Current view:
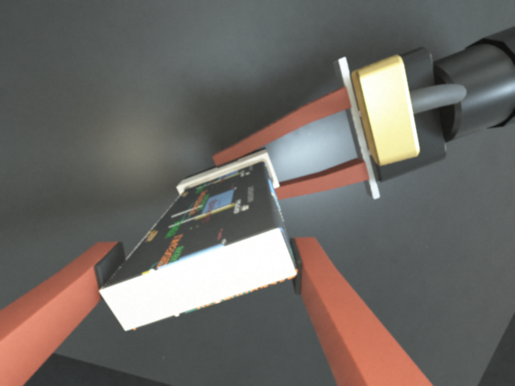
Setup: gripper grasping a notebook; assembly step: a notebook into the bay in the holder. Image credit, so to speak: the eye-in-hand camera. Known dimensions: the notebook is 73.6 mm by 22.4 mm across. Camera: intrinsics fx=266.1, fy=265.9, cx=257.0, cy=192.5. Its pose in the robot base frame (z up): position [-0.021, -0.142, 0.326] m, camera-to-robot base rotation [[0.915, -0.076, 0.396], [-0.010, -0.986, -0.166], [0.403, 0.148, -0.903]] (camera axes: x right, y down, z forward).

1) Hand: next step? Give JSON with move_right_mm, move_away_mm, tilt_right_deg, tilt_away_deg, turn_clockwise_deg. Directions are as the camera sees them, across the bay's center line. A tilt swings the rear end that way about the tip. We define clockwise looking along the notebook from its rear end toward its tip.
{"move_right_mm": -0.2, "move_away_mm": 0.0, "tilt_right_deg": 0, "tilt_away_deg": 0, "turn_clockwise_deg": 0}

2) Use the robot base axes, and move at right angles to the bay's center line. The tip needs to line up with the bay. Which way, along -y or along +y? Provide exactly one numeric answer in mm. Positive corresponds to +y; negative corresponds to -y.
0.1

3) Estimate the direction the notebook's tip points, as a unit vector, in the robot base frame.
[0.38, 0.14, -0.91]

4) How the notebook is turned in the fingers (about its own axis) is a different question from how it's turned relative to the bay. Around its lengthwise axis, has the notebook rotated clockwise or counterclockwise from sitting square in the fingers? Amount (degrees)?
20 degrees counterclockwise

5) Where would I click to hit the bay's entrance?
(228, 186)

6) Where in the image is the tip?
(228, 187)

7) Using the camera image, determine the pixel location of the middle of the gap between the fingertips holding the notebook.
(207, 254)

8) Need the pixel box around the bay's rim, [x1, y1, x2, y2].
[181, 157, 274, 213]

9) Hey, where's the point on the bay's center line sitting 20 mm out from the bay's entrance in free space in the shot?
(225, 193)

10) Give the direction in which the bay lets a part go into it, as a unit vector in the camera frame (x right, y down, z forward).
[-0.02, -0.30, 0.95]

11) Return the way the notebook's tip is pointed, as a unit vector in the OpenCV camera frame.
[-0.02, -0.30, 0.95]

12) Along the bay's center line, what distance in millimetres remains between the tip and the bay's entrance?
Unclear at this size: roughly 0 to 7 mm. A closer look would help.
